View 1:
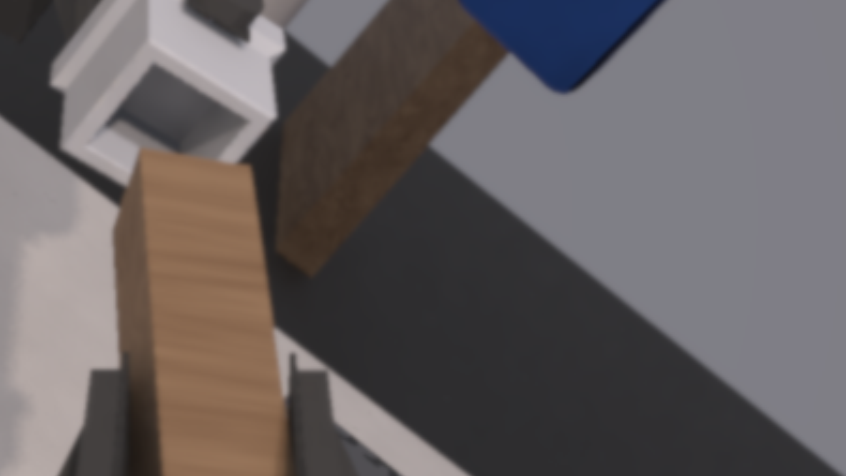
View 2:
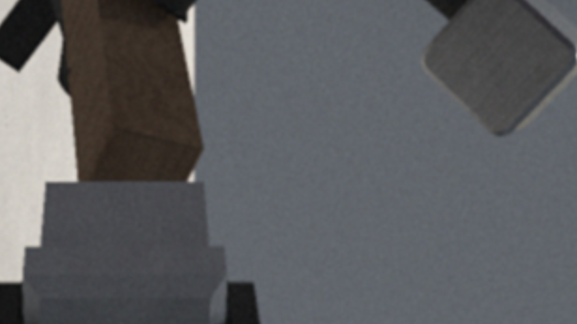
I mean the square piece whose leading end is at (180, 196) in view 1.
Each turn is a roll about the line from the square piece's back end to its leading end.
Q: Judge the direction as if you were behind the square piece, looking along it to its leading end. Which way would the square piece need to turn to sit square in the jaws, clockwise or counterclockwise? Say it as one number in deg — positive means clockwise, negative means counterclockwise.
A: -15.7
